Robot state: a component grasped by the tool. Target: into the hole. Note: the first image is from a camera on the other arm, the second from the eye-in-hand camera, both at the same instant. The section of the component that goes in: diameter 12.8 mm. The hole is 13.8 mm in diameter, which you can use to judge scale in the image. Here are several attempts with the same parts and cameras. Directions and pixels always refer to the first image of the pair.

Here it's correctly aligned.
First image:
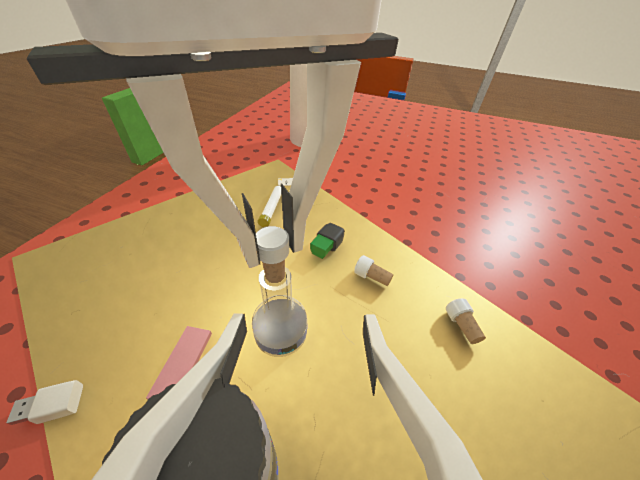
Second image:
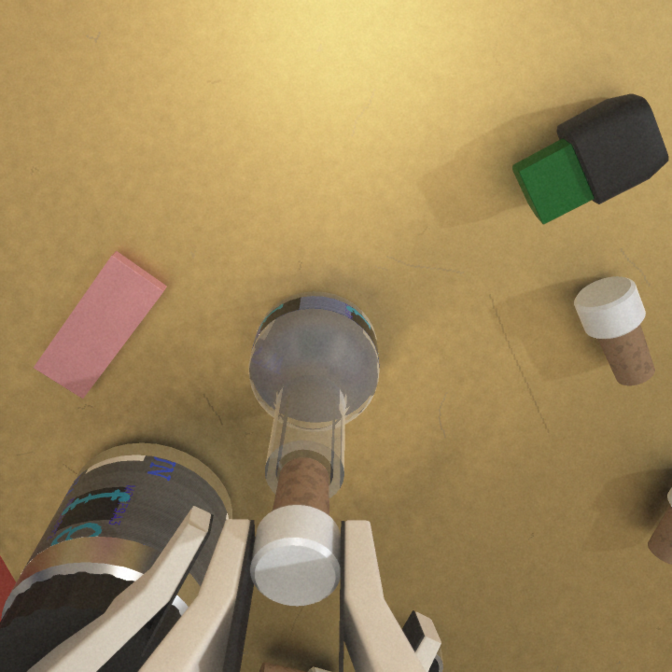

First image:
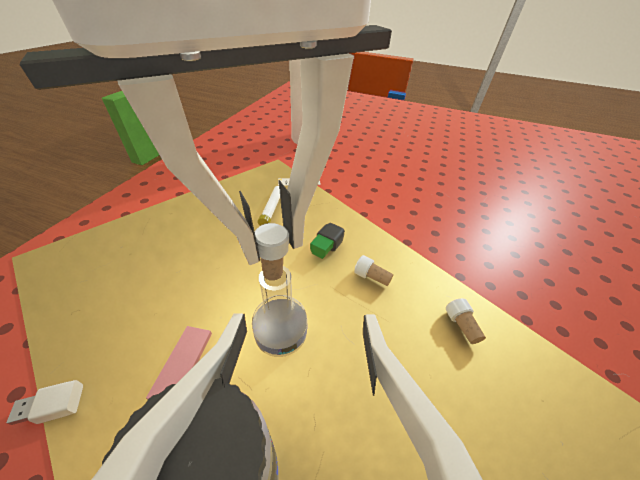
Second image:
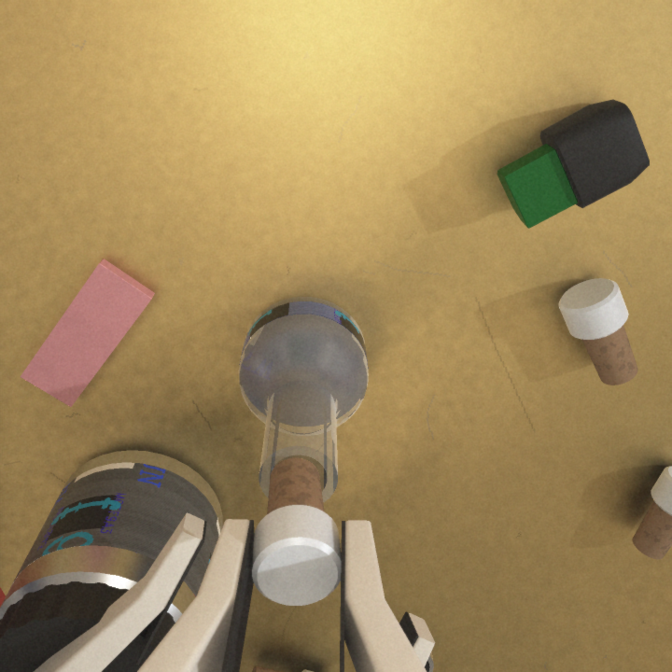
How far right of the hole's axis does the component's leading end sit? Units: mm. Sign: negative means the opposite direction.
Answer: -1.2
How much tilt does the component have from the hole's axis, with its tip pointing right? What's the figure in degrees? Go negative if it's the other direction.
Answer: -2.9
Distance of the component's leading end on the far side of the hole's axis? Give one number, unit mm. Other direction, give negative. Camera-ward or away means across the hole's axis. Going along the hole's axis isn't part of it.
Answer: +1.6
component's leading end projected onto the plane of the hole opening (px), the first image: (272, 275)
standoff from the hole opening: 2.2 mm

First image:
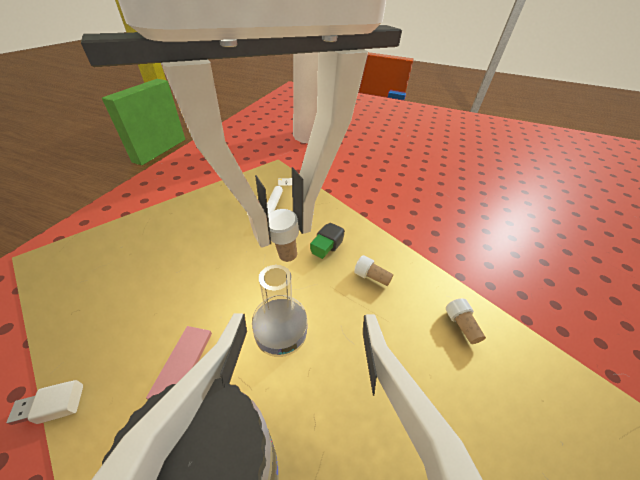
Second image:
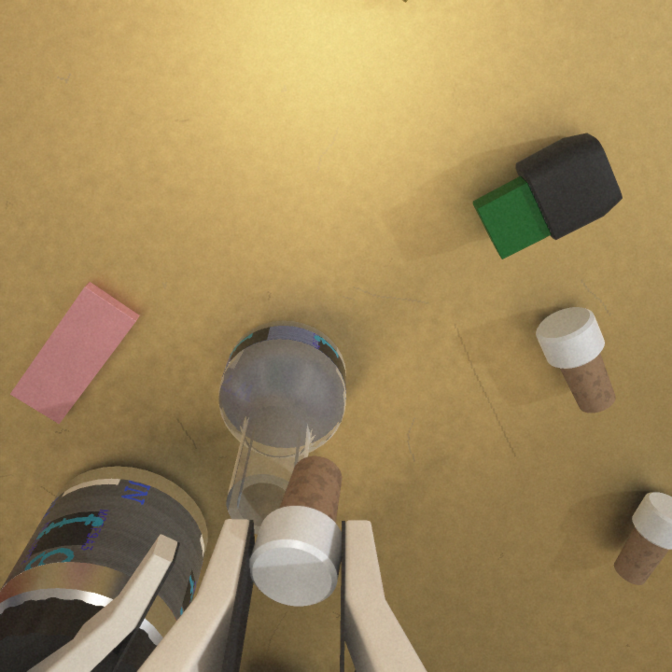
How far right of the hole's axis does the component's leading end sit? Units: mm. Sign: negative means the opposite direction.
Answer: +8.7
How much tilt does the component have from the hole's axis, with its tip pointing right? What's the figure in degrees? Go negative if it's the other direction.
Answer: +6.0
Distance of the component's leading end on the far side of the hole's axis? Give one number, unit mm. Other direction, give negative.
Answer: +14.9
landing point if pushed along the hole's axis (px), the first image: (288, 257)
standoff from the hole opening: 2.7 mm

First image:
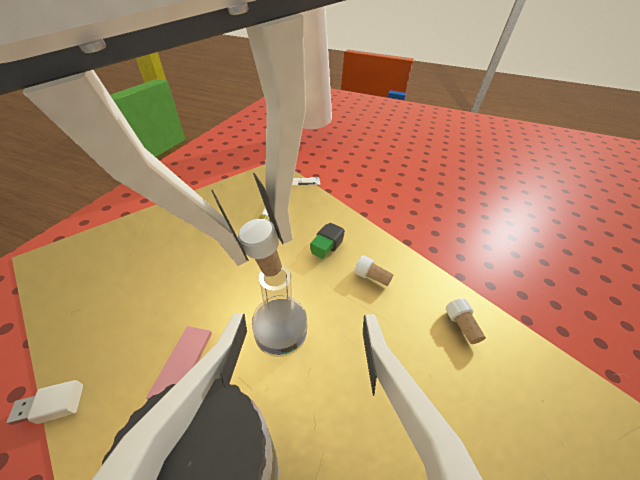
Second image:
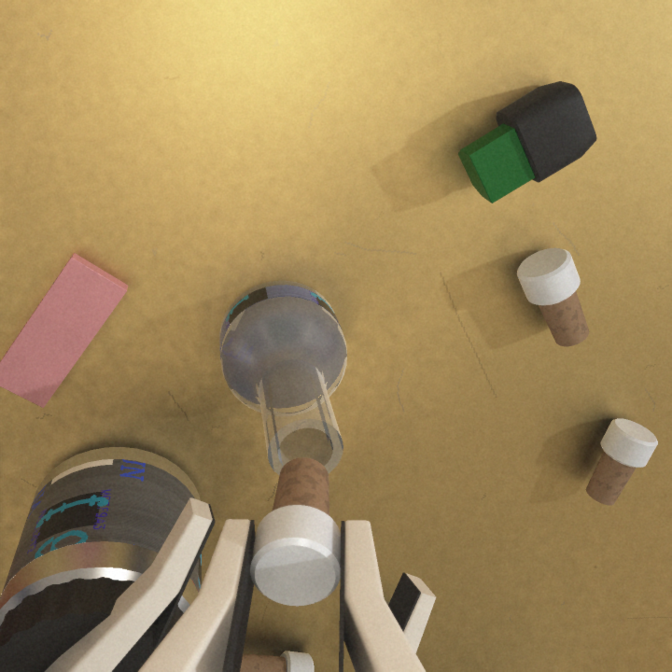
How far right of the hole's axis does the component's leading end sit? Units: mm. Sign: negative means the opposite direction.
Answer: -1.5
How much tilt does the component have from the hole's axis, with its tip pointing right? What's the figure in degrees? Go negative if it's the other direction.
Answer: +10.2
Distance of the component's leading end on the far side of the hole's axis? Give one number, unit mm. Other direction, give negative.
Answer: -1.0
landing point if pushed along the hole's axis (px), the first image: (272, 278)
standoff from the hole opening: 9.9 mm
